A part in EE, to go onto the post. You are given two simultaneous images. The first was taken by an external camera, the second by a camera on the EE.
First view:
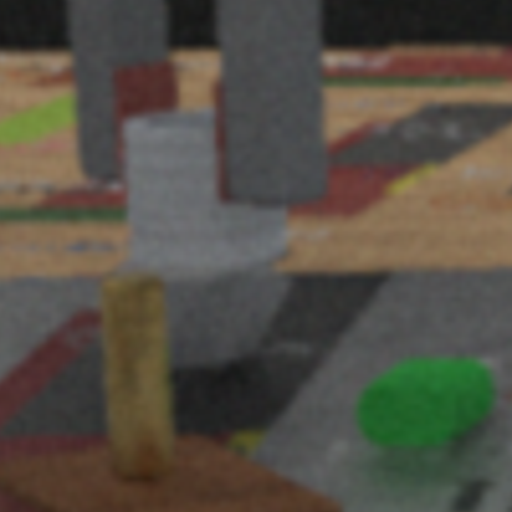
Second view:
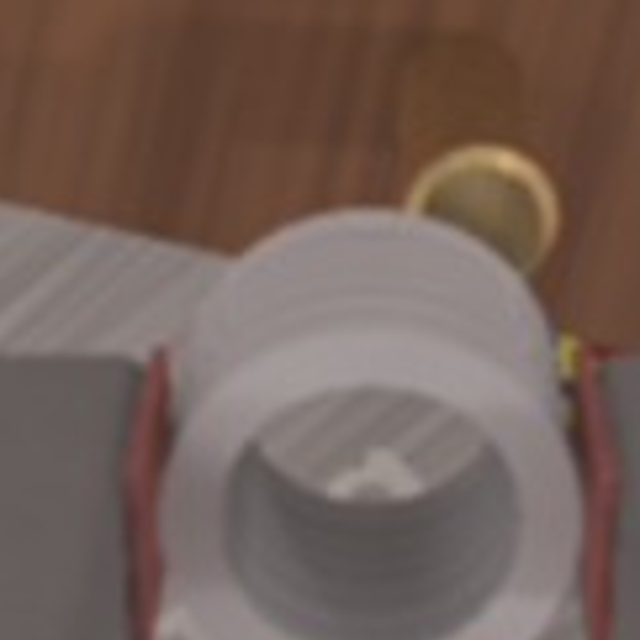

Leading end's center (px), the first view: (209, 254)
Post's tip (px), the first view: (131, 276)
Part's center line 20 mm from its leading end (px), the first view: (202, 124)
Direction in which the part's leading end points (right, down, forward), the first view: [0.06, 0.97, 0.24]
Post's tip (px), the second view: (481, 224)
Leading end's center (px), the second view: (370, 382)
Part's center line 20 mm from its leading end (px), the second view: (370, 519)
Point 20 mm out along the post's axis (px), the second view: (496, 340)
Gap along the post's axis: 0.27 cm
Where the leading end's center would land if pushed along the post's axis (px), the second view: (370, 366)
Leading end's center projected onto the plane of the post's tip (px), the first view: (210, 271)

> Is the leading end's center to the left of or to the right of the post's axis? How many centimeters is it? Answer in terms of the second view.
Left, 0.77 cm

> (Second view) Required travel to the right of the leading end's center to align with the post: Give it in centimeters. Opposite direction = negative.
+0.77

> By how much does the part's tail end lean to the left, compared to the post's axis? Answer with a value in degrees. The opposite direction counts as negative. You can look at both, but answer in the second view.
0

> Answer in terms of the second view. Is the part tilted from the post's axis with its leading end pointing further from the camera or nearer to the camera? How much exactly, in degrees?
0°

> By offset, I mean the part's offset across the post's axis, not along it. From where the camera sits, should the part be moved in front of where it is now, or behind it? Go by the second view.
in front

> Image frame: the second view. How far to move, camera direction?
9.4 mm toward the camera.

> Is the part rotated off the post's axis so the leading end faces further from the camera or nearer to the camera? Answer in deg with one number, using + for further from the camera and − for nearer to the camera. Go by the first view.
0
